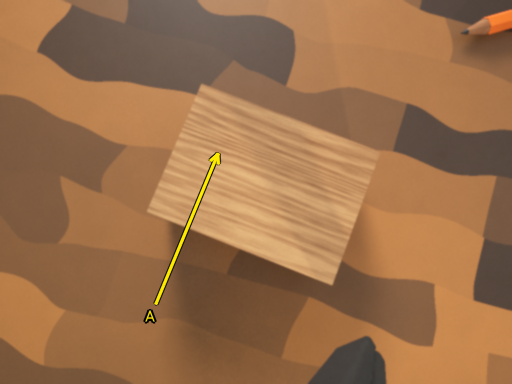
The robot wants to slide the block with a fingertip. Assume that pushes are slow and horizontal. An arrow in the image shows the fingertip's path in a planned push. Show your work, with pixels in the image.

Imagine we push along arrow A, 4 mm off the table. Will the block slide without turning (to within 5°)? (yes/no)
Center of mass: (263, 187)
Path: (156, 303) to (217, 154)
Looking along the push, its line passes 29 mm left of the center of mass.
Pushing on the left turns it clockwise.
Answer: no
